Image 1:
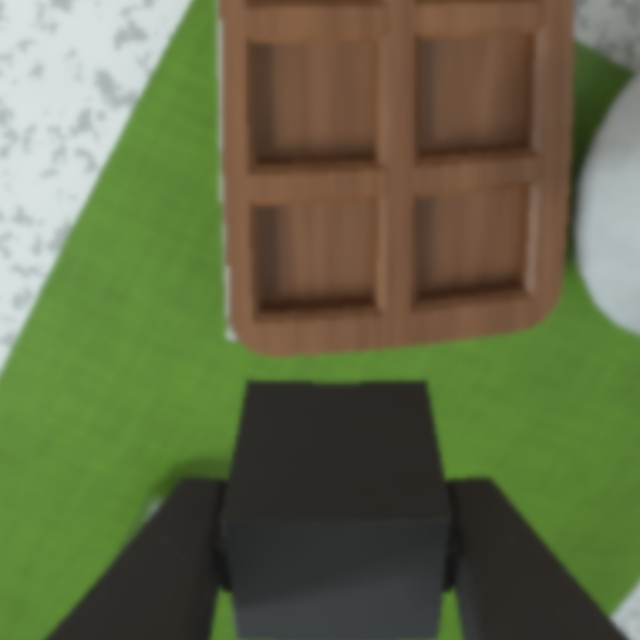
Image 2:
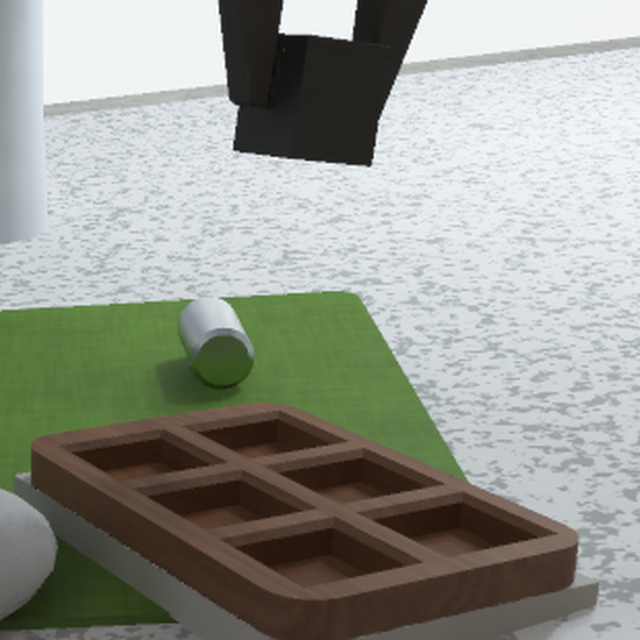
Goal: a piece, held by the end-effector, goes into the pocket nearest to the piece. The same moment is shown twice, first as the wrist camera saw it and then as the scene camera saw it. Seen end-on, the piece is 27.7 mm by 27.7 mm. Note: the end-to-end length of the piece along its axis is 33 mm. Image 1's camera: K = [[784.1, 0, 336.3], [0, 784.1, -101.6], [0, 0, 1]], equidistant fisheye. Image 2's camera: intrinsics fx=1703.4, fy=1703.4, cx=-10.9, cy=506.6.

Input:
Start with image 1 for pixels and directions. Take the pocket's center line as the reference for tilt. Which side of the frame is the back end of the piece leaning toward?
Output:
Left
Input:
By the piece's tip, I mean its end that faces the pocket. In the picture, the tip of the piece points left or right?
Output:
right
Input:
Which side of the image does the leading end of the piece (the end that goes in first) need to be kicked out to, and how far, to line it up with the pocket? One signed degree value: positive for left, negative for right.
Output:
9°
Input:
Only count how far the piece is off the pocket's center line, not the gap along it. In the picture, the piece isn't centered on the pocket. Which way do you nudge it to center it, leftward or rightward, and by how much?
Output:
Rightward, 7.5 mm
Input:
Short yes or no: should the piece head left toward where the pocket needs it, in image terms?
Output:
No
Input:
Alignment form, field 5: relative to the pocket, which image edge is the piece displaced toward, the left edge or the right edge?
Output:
Left edge
